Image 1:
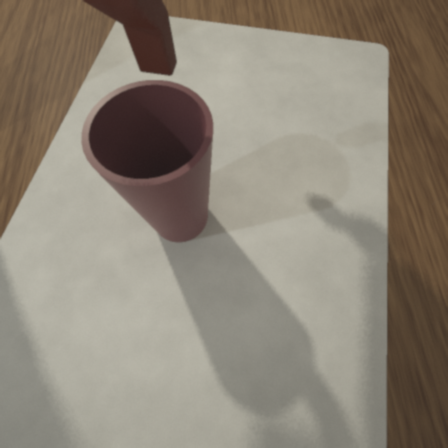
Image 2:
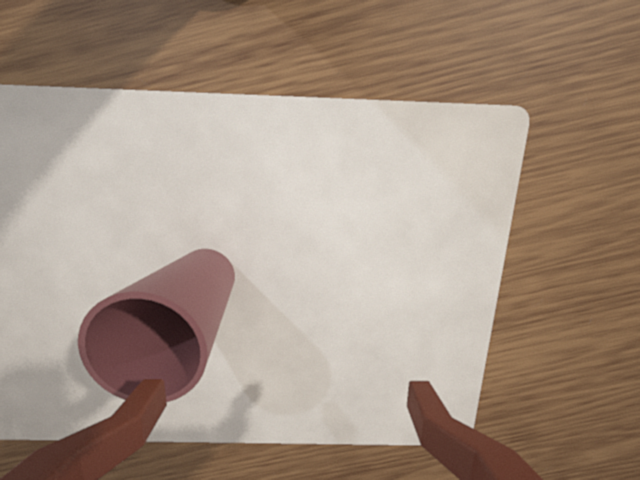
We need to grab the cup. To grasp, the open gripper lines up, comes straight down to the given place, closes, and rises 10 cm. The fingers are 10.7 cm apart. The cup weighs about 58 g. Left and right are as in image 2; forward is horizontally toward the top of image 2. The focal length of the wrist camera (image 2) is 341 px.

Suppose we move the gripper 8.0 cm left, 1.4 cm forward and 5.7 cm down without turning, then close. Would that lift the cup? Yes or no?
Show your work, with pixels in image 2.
Open fingertips: (65, 307) and (248, 309)
Their height above the table: 7.1 cm
Way in: clear.
The fingers overlap it by 3.4 cm from their tips.
Width at the pads: 5.9 cm
Once gripped, the pads press on it about 5° from head-on.
Weight: about 58 g
Center of mass: (183, 303), 0.6 cm horizontally from the middle of where it's gripped
The pads can hold that.
Answer: Yes

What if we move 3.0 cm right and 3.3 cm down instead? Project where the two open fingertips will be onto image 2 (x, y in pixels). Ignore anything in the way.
(248, 349) and (446, 351)

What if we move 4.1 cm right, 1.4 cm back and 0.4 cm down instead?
(261, 410) and (489, 411)
